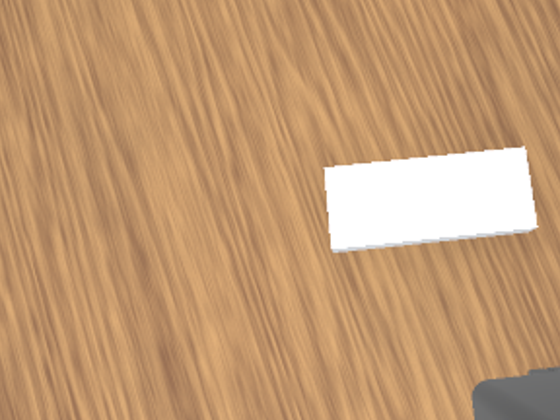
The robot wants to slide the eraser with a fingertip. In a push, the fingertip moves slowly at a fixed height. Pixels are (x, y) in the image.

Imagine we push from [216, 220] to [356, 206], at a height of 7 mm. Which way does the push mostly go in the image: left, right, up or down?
right

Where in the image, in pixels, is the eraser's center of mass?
[428, 200]

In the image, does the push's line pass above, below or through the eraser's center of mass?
Through it

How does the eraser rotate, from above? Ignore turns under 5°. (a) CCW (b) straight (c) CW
b
